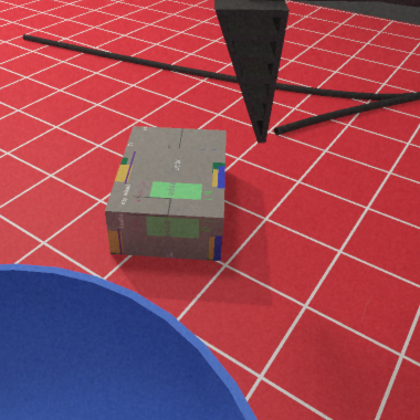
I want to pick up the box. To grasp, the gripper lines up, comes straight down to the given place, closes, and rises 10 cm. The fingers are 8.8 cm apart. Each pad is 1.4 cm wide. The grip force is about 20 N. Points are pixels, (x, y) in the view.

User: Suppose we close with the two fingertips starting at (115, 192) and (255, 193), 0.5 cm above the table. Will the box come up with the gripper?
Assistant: Yes.
